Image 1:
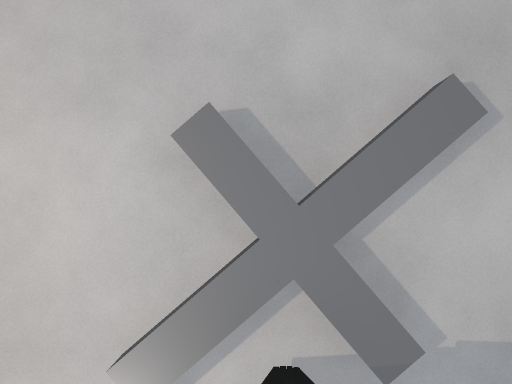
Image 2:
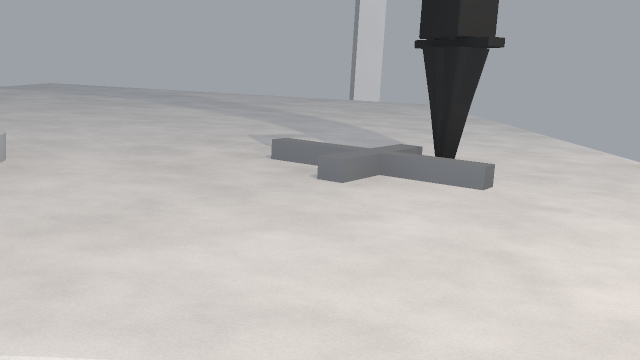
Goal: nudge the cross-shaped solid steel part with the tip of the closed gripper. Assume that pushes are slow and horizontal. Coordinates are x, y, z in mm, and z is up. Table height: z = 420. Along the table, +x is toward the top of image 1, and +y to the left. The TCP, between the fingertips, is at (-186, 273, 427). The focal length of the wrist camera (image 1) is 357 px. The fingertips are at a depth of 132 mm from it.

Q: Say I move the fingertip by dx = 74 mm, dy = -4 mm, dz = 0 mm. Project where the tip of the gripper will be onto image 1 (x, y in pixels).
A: (295, 178)

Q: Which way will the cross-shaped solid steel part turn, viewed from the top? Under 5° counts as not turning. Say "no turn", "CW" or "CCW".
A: no turn
